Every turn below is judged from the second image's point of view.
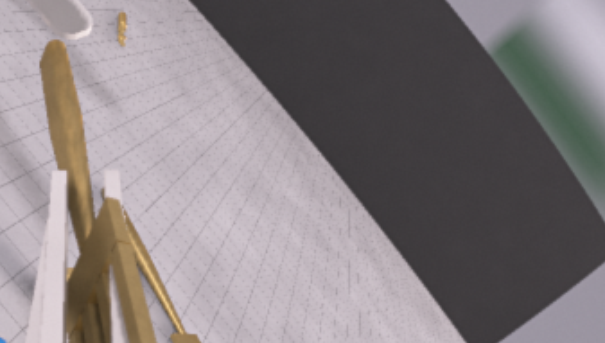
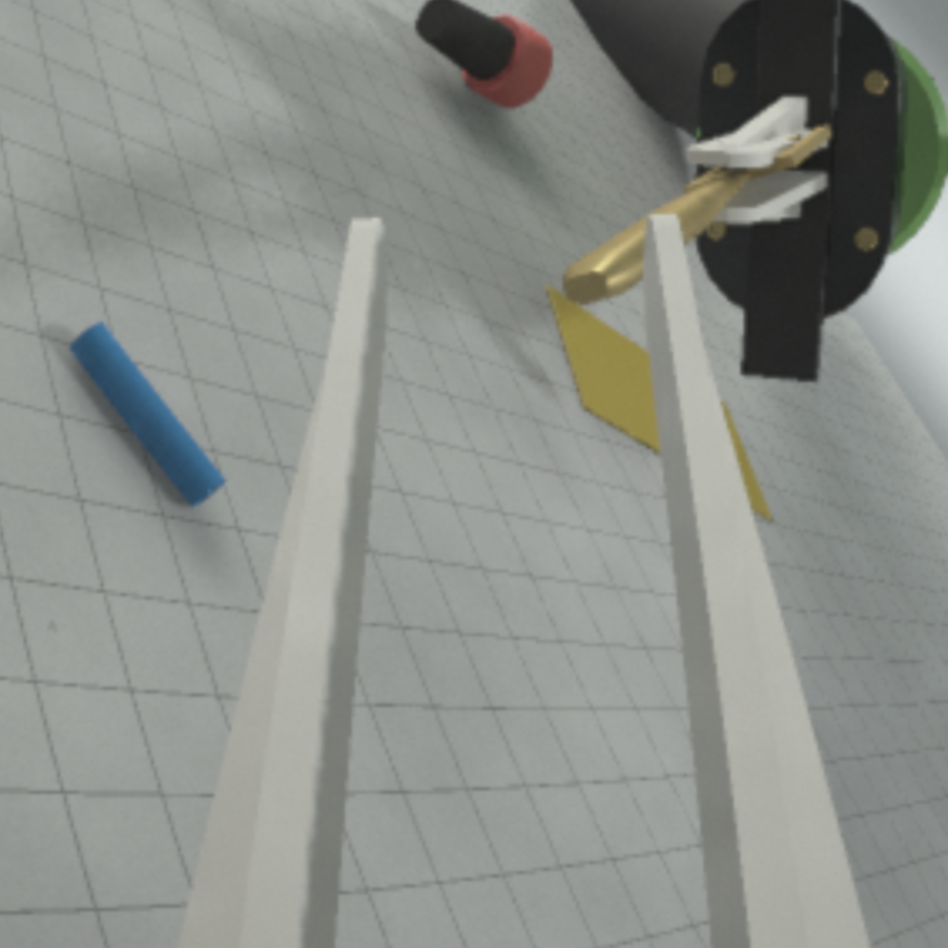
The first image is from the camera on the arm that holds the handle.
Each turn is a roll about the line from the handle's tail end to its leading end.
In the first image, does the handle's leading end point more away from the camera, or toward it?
away
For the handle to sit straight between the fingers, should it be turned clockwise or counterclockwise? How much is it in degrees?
clockwise, 21°
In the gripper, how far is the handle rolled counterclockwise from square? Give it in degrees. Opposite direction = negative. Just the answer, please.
21
